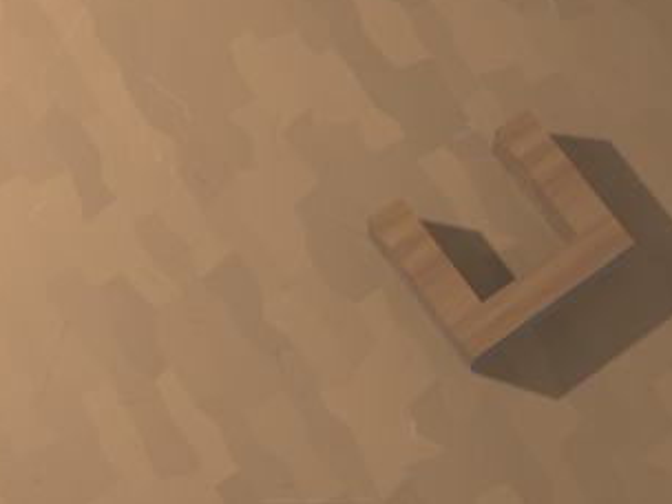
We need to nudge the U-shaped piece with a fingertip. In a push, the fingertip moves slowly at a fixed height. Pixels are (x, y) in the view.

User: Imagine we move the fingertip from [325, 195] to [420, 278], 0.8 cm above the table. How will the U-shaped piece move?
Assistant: It slides, and turns counterclockwise by about 20° (seen from above).
